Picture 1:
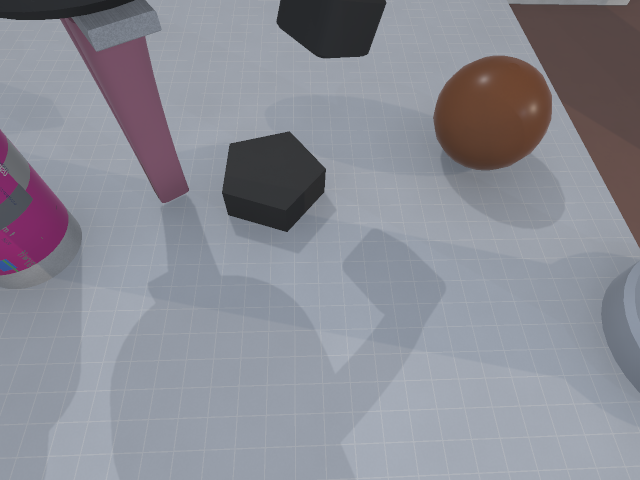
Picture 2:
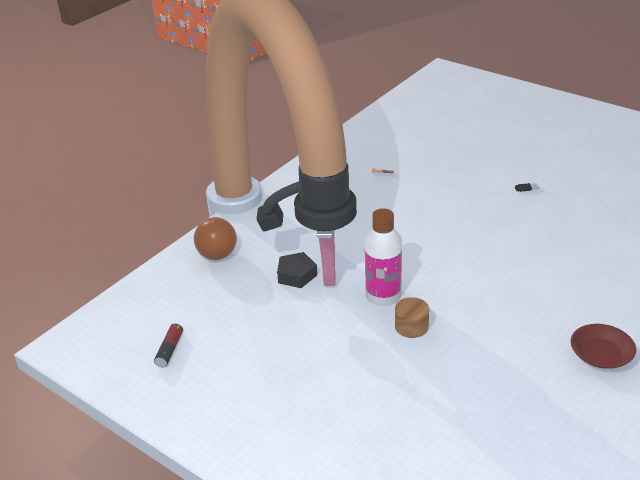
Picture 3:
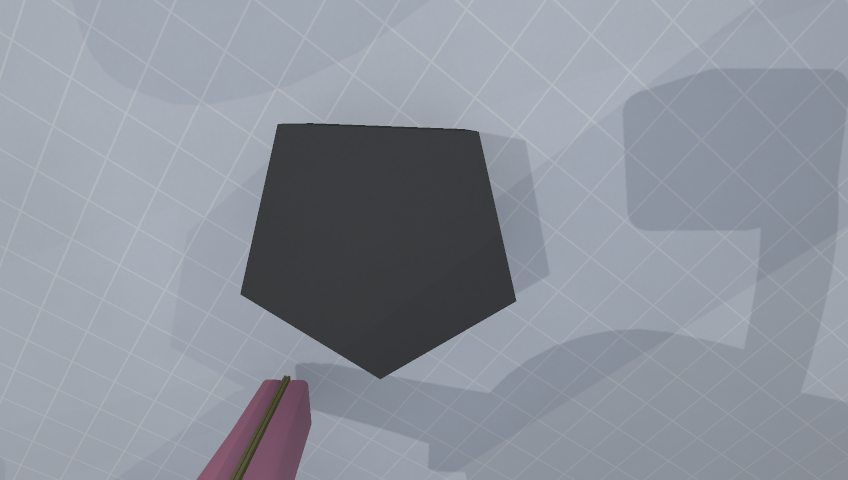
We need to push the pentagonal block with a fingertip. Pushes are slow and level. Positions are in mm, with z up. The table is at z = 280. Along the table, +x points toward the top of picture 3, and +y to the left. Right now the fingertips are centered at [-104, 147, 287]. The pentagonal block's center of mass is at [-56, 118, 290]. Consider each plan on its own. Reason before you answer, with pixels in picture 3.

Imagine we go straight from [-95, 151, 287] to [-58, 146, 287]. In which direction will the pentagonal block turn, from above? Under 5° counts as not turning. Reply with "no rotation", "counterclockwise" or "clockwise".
Center of mass: [384, 239]
Path: [272, 372] to [269, 244]
Looking along the push, its line passes 27 mm left of the center of mass.
Pushing on the left turns it clockwise.
Answer: clockwise

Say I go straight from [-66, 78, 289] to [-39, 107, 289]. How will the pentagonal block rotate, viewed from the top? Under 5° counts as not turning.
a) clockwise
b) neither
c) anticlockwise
Center of mass: [384, 239]
Path: [551, 277] to [433, 167]
Looking along the push, its line passes 20 mm right of the center of mass.
Pushing on the right turns it counterclockwise.
Answer: c

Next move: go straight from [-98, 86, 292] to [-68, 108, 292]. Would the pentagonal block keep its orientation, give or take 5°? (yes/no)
Center of mass: [384, 239]
Path: [511, 390] to [429, 292]
The line of the push goes through the center of mass.
That leaves almost no lever to turn it.
Answer: yes

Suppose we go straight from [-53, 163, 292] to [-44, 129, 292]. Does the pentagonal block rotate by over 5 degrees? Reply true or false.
Center of mass: [384, 239]
Path: [177, 234] to [330, 190]
Looking along the push, its line passes 14 mm left of the center of mass.
Pushing on the left turns it clockwise.
Answer: true
